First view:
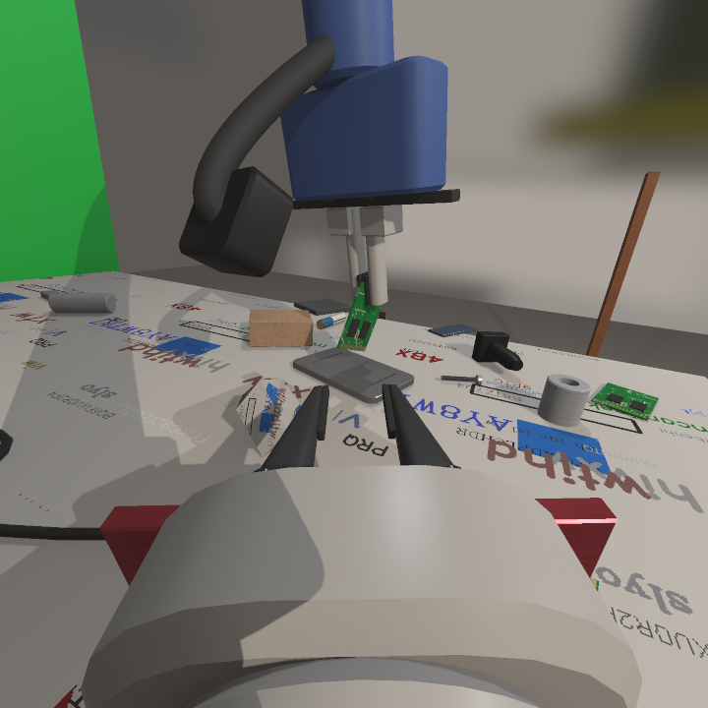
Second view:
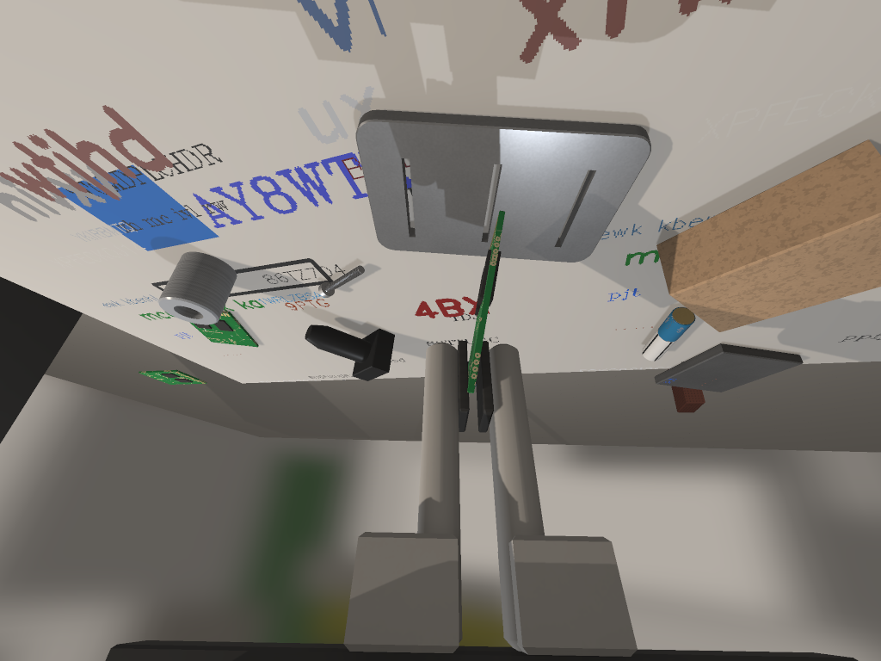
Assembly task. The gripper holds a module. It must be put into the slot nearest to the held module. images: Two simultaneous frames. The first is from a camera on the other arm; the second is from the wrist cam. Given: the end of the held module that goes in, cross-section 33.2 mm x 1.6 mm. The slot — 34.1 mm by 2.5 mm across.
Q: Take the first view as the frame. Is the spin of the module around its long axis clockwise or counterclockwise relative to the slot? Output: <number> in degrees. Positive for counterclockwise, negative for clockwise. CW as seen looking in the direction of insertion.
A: 0
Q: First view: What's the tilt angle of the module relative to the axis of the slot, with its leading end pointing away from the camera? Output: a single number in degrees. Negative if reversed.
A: -10
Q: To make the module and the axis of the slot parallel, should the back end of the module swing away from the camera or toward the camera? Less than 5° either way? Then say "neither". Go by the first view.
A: toward
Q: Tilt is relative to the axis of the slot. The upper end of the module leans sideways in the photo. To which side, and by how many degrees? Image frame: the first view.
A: Right, 16°
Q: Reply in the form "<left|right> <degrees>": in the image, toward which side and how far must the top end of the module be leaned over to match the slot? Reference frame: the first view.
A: left 16
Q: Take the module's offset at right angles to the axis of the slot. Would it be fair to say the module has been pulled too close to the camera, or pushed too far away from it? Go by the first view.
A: pulled
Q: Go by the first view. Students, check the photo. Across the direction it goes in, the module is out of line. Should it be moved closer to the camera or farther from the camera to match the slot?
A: Farther
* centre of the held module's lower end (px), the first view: [351, 349]
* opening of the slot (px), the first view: [353, 367]
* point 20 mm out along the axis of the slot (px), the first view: [355, 343]
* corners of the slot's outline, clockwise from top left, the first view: [336, 373], [366, 362], [368, 362], [339, 374]
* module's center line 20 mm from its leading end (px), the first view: [360, 325]
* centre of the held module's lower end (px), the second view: [495, 237]
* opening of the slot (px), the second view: [490, 208]
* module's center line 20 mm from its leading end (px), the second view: [484, 297]
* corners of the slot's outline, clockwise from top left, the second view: [494, 164], [502, 164], [487, 242], [481, 241]
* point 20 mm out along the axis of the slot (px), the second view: [489, 253]
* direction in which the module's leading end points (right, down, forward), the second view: [0.19, -0.97, 0.17]
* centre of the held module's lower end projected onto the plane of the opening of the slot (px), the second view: [495, 202]
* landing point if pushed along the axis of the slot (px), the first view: [349, 368]
